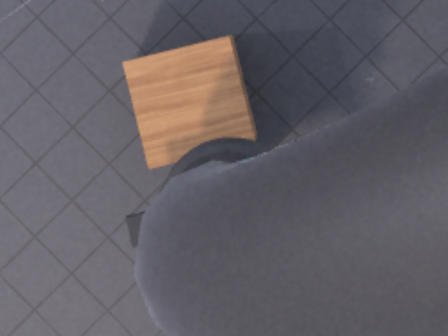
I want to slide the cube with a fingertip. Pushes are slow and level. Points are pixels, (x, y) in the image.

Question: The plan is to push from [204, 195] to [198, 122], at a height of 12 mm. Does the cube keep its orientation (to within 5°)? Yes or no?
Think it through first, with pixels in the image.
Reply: In the image, it goes mostly up.
The center of mass is at [192, 98].
The push's line passes through the center of mass.
Pushing up, through the center of mass, slides it with almost no turn.
Answer: Yes
